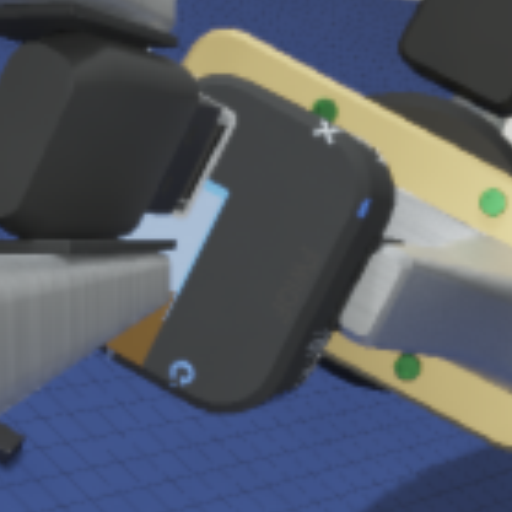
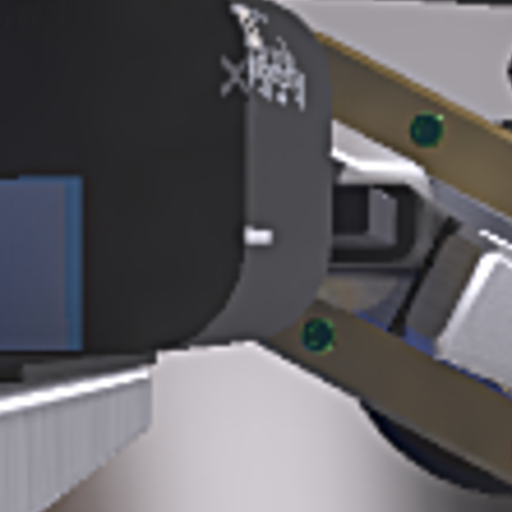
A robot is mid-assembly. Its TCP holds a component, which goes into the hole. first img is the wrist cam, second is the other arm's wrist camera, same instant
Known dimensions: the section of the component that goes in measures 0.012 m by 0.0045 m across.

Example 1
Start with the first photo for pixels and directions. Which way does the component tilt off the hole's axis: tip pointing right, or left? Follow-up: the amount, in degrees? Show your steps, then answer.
Tip at x=179, y=152
30 mm back along its center line: x=57, y=135
If it were straight, that would be at x=87, y=128
The difference has a component of 30.4 px left
At about 11.11 px/mm, that's 30.4 / 11.11 = 2.7 mm
Its rear end leans asin(2.7 / 30) = 5° that way, so its tip points right
Answer: right, 5 degrees
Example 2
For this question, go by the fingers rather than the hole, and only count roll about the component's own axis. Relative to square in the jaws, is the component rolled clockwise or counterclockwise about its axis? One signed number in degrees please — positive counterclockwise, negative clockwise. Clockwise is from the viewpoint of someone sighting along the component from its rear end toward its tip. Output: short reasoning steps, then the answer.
Across its tip, its midline runs from x=154, y=205 to x=206, y=98
Square in the fingers, that would run from x=179, y=212 to x=180, y=92
So it's rolled about 28° clockwise
Answer: -28
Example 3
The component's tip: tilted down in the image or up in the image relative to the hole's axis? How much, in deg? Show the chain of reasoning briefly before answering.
Tip at x=179, y=152
30 mm back along its center line: x=57, y=135
If it were straight, that would be at x=87, y=128
The difference has a component of 6.5 px down in the image
At about 12.13 px/mm, that's 6.5 / 12.13 = 0.5 mm
Its rear end leans asin(0.5 / 30) = 1° that way, so its tip points up in the image
Answer: up, 1 degree
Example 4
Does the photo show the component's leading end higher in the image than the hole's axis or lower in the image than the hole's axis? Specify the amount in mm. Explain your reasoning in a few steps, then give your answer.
Tip at x=179, y=152, hole at x=189, y=156
Gap along the axis ≈ 23.5 mm
Pushed straight in, it lands at x=233, y=165
Its miss has a component of 8.9 px down in the image
Scale that way ≈ 8.82 px/mm
Offset = 8.9 / 8.82 = 1.0 mm
Answer: lower, 1.0 mm
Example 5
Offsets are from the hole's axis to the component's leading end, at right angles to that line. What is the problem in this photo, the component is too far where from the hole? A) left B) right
B
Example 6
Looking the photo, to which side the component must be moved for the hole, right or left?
Left
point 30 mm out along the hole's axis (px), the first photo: x=112, y=137
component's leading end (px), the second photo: x=305, y=210
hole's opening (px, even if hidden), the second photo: x=203, y=267
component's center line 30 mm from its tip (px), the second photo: x=371, y=239
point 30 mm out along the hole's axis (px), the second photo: x=309, y=267
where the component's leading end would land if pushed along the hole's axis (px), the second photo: x=221, y=202
